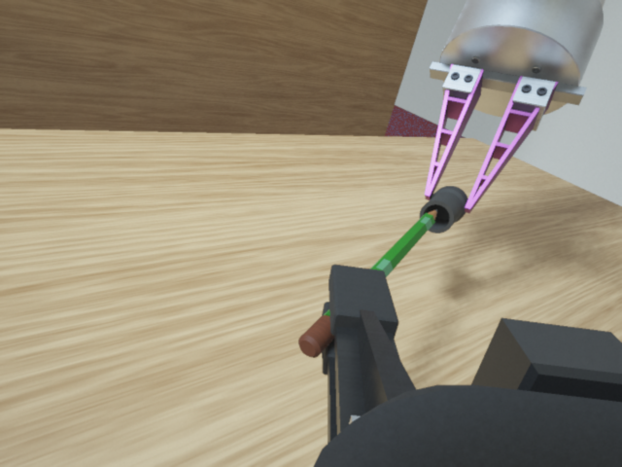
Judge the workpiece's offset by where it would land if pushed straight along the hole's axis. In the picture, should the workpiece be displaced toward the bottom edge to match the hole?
Yes

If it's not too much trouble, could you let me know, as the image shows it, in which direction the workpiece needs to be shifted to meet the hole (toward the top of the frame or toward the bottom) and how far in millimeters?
Toward the bottom of the frame, 6.8 mm

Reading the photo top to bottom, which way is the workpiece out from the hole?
Toward the top

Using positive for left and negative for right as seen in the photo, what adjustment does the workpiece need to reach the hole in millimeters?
+2.1 mm

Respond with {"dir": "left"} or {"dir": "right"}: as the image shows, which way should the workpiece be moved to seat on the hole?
{"dir": "left"}

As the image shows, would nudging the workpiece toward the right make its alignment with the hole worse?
Yes

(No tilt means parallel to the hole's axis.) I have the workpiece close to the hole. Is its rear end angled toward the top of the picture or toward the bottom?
Bottom

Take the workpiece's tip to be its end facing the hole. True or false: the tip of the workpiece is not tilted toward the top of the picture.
False
